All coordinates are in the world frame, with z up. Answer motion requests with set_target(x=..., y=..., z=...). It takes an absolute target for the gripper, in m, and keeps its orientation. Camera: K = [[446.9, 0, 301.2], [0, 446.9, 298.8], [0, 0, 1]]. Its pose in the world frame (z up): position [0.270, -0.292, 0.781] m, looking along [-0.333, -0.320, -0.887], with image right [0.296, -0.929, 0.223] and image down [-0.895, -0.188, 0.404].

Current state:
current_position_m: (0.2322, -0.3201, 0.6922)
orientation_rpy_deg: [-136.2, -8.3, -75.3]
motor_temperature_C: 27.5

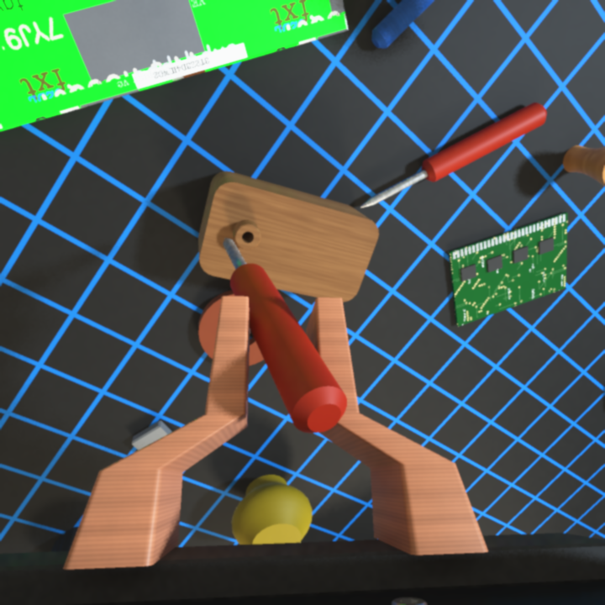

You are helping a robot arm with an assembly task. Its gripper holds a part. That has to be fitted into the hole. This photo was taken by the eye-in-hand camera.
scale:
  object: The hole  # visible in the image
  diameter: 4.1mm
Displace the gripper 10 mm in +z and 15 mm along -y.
set_target(x=0.2322, y=-0.3351, z=0.7022)
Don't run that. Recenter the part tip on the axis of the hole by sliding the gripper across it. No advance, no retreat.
set_target(x=0.2323, y=-0.3286, z=0.6922)
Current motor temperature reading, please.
27.5 C
